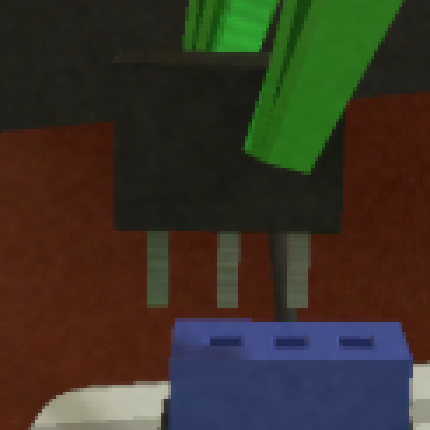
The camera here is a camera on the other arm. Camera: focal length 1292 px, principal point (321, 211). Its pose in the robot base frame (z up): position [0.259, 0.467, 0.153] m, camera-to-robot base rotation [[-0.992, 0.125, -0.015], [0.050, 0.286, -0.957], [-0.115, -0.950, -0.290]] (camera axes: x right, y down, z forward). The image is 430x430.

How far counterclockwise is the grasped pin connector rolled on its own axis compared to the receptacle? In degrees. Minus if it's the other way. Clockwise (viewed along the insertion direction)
-1
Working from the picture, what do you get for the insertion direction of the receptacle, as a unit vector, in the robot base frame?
[0.15, 0.00, -0.99]
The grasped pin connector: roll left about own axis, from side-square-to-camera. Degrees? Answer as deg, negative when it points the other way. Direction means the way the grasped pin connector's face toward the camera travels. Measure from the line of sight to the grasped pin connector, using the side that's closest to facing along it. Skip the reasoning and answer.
1
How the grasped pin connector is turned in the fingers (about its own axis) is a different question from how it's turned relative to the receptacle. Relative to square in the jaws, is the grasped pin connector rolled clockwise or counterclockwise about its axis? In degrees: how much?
clockwise, 26 degrees
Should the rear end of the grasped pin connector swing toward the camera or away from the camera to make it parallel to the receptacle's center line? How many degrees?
0 degrees
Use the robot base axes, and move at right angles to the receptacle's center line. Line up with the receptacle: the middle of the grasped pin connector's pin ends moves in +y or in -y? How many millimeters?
-y, 5.8 mm
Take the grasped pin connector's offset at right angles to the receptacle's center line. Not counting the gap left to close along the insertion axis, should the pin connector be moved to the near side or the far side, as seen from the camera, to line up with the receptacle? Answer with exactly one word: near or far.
far
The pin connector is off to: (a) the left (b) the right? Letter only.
a
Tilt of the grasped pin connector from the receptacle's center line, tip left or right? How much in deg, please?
0 degrees
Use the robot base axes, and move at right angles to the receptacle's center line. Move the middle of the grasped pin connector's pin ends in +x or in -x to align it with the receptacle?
-x
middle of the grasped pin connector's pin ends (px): (227, 303)
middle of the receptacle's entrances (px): (289, 339)
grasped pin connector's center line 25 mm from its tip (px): (230, 91)
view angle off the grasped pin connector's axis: 69 degrees
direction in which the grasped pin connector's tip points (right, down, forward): [-0.03, 0.96, 0.28]
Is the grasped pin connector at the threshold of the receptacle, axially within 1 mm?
no
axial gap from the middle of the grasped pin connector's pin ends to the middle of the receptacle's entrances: 6.8 mm
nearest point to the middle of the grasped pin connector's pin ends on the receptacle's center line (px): (291, 287)
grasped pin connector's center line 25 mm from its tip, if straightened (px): (230, 91)
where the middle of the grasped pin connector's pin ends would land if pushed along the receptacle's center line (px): (226, 357)
